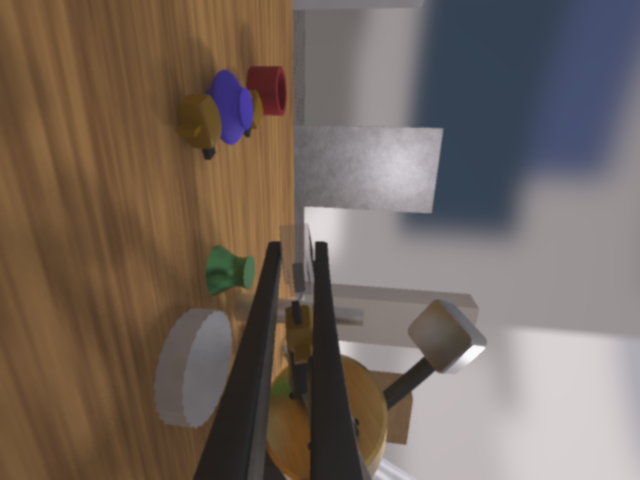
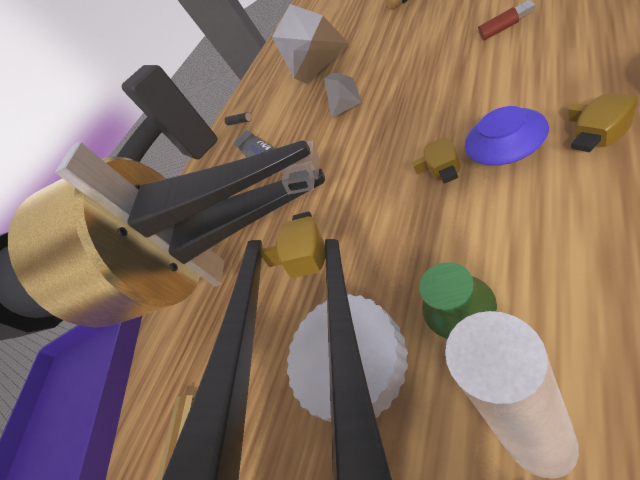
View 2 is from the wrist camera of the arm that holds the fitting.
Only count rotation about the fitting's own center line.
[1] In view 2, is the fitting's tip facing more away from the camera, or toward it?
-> away

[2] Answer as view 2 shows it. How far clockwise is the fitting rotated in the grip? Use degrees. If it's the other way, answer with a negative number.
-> -17.7
